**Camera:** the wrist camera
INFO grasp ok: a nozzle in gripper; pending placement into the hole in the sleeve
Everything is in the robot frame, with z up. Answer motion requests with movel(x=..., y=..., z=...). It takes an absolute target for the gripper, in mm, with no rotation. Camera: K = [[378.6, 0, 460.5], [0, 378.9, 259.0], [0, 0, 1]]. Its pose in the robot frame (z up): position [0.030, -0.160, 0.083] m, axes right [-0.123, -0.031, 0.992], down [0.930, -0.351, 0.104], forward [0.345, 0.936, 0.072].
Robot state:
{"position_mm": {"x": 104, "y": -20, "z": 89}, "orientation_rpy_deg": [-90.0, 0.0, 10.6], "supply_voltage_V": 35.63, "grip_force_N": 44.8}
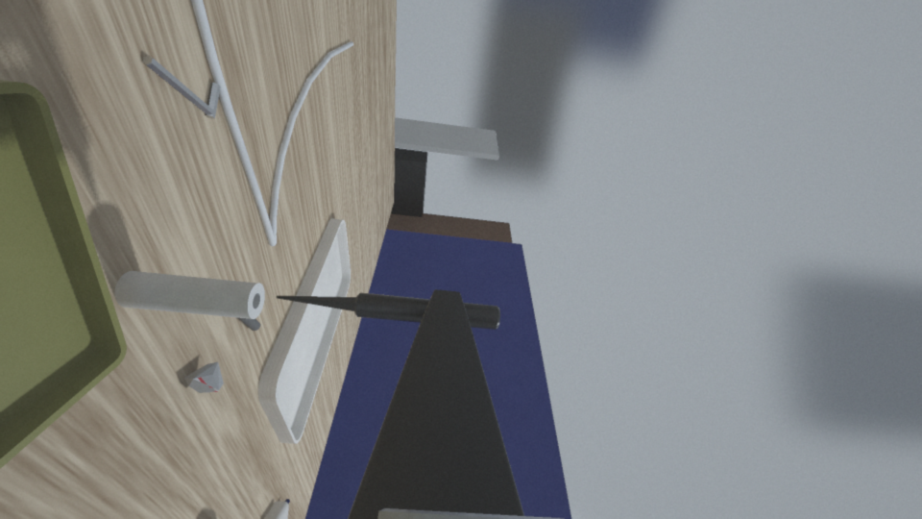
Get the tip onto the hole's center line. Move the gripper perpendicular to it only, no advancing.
movel(x=107, y=-19, z=89)
